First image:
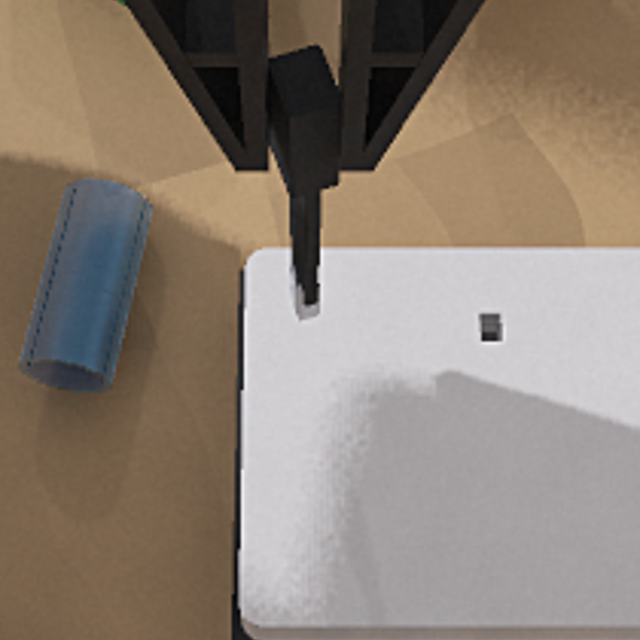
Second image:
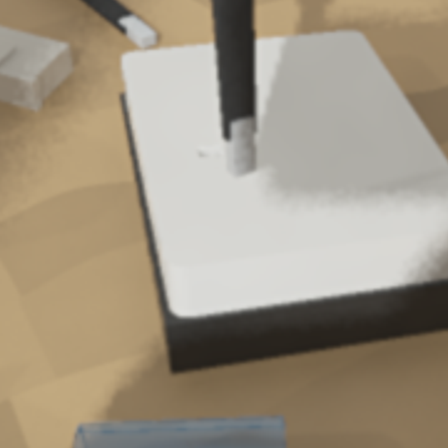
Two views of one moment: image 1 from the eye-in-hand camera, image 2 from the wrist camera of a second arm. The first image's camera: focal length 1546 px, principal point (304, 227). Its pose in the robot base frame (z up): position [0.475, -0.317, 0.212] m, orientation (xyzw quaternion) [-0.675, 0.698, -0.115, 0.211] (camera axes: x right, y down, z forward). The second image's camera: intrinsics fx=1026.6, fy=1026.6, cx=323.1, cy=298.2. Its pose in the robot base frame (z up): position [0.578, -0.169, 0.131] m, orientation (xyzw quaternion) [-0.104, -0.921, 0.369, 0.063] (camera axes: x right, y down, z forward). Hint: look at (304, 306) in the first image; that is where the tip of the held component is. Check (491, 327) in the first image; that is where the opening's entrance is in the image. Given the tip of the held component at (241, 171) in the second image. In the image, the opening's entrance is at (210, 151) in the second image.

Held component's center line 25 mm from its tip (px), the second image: (233, 16)
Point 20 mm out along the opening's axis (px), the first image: (508, 264)
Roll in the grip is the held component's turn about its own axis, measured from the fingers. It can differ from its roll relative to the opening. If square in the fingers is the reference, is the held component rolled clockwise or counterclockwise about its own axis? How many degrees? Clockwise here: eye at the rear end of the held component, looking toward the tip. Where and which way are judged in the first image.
Can't tell exactly from this view: probably between 4 deg clockwise and 23 deg counterclockwise. A closer look or another angle would help.
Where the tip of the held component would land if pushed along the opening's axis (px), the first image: (304, 337)
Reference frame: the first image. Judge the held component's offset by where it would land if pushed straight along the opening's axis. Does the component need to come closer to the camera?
No.
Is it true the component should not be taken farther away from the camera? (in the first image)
No
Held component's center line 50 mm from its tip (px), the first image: (304, 105)
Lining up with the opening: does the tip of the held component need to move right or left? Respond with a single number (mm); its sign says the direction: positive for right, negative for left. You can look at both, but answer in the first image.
+25
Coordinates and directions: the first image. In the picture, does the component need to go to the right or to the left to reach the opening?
It needs to go to the right.
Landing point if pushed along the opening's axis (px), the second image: (244, 228)
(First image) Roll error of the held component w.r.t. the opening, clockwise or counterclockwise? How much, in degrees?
Unclear from this view: somewhere between 13 deg counterclockwise and 41 deg counterclockwise. I'd look again from closer, or from another side.
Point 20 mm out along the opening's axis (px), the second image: (202, 46)
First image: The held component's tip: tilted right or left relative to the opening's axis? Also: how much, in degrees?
0 deg
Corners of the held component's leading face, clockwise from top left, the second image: (226, 170), (248, 164), (256, 171), (235, 178)
